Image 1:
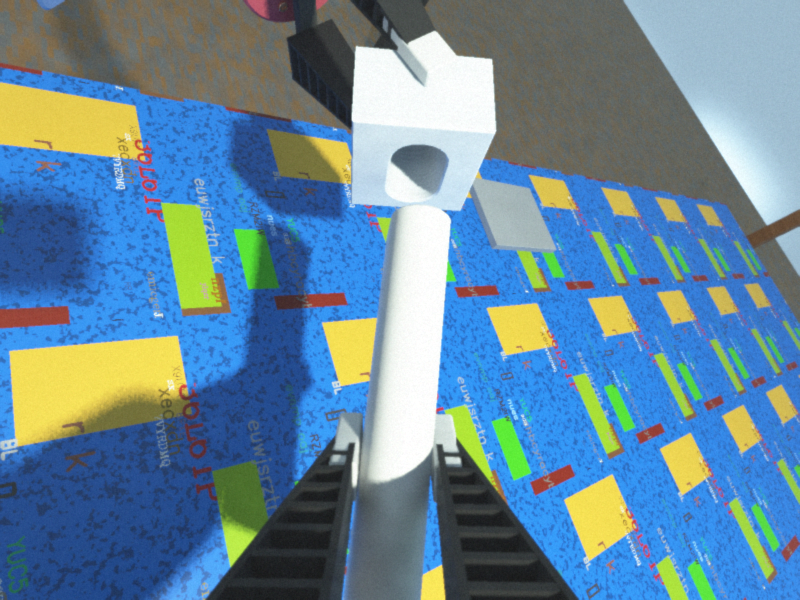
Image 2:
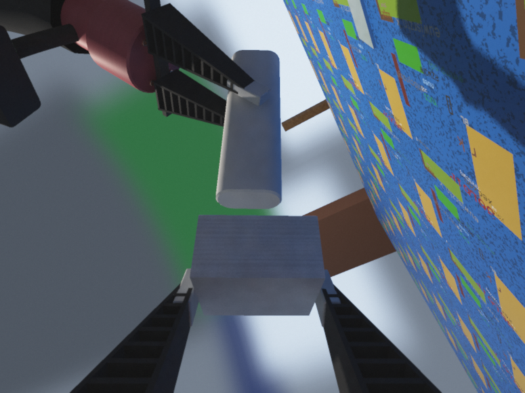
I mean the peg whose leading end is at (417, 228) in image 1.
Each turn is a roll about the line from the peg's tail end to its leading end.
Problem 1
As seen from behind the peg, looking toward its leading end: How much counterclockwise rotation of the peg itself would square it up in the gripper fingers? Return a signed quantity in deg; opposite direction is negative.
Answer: 6
